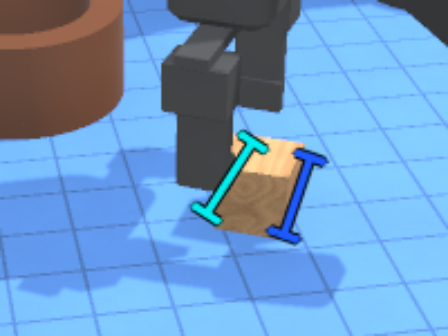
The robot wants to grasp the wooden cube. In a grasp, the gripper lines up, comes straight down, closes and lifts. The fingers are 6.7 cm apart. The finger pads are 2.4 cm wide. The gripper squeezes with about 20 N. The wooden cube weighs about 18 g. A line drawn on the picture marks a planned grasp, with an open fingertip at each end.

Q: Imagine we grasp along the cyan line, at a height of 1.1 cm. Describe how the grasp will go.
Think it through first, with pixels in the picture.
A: Open fingertips: (206, 213) and (252, 142)
Way in: clear.
The fingers overlap it by 2.0 cm from their tips.
Width at the pads: 3.1 cm
Once gripped, the pads press on it head-on.
Weight: about 18 g
Center of mass: (259, 186), 1.3 cm horizontally from the middle of where it's gripped
The pads can hold that.
Answer: It's held firmly, and lifts cleanly.
